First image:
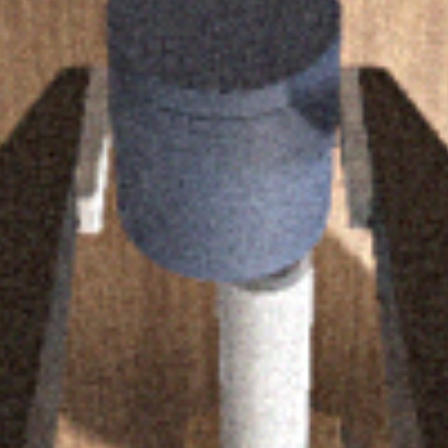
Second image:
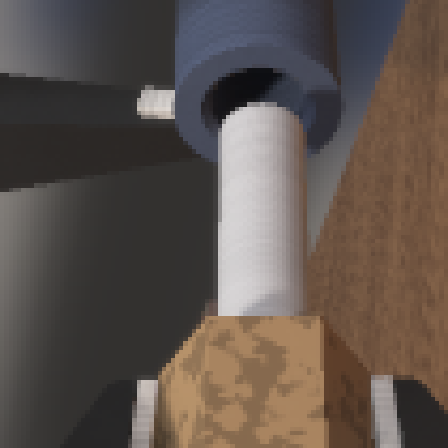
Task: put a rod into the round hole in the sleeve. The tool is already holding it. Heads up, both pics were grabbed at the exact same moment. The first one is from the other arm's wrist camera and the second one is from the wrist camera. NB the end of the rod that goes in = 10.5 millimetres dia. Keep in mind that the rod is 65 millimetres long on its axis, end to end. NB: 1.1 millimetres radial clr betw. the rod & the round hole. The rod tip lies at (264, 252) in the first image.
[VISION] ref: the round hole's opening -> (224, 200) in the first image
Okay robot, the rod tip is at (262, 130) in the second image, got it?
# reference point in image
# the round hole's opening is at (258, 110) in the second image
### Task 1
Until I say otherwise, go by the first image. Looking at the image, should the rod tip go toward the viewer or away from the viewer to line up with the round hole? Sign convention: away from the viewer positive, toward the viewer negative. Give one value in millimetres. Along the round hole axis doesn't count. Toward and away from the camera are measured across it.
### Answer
-0.5
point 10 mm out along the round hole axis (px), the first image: (224, 263)
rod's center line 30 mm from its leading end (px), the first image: (264, 415)
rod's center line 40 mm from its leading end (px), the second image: (264, 382)
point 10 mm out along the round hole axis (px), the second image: (259, 163)
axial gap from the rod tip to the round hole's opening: 8.5 mm
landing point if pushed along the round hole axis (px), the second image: (260, 85)
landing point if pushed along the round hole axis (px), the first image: (265, 197)
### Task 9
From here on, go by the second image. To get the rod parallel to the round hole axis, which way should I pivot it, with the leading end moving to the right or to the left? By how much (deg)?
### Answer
left, 1°
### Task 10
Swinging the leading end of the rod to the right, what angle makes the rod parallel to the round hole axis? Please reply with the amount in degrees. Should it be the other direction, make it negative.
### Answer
-1
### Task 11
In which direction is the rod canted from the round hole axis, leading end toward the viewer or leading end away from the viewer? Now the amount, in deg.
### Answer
away, 1°
